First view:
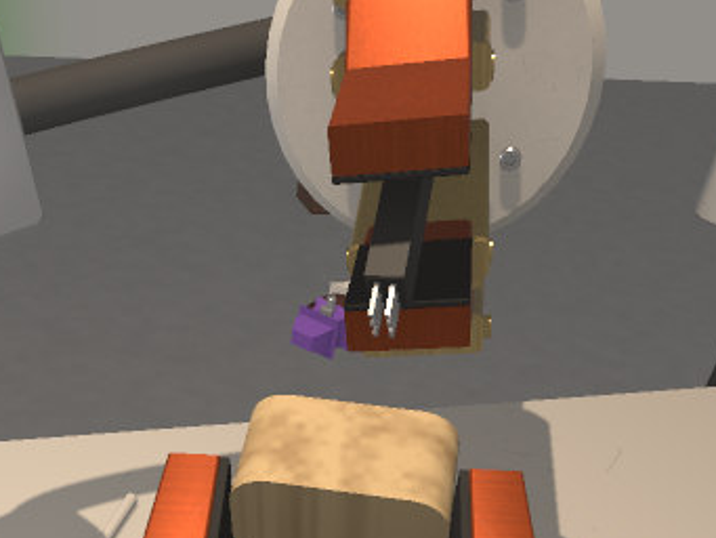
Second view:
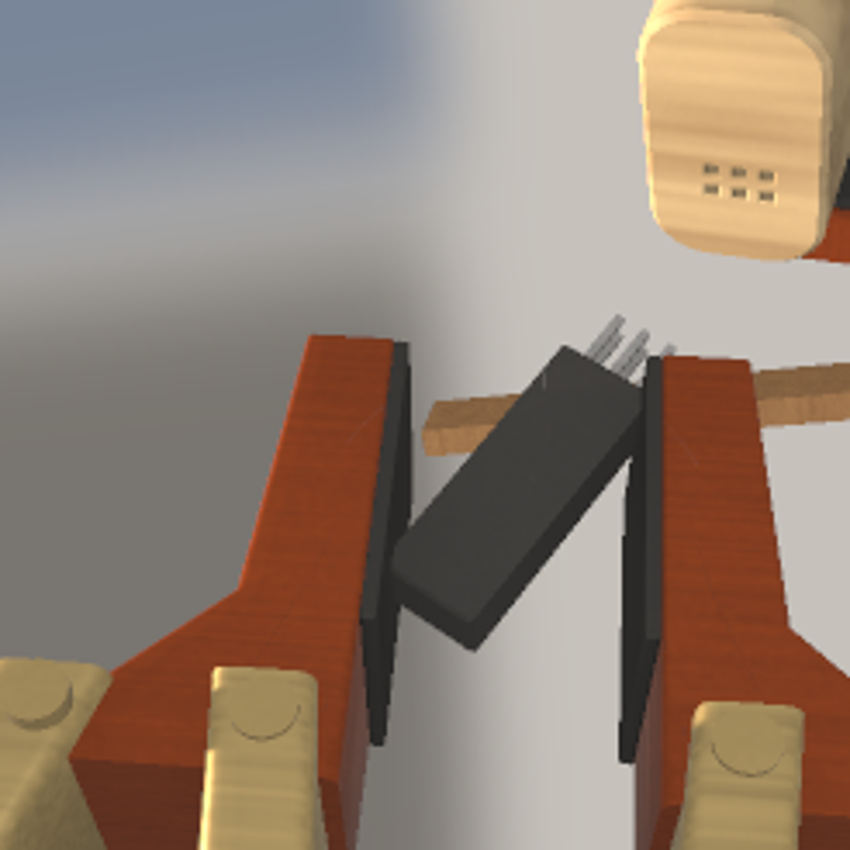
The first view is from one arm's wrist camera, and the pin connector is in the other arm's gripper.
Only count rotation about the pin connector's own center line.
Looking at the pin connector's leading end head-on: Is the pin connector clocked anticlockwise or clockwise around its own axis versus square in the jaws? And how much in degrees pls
clockwise, 3°

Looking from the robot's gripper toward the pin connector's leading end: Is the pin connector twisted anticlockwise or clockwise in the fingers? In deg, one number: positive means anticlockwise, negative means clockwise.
3

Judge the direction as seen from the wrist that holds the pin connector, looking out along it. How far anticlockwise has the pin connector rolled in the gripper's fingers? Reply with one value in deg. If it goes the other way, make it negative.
3
